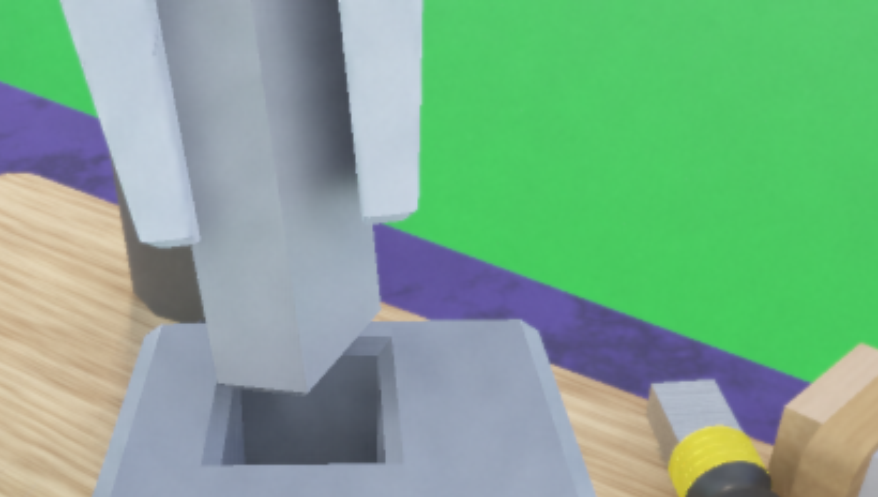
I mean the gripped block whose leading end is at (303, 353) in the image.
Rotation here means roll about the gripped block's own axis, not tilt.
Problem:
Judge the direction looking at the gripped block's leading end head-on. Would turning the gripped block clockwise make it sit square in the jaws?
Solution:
yes
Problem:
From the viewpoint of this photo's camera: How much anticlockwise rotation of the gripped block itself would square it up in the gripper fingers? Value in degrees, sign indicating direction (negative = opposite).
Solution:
24
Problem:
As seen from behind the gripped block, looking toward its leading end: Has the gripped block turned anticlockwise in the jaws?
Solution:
no
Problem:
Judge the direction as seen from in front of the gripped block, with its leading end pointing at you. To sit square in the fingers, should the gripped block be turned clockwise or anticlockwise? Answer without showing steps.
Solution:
clockwise
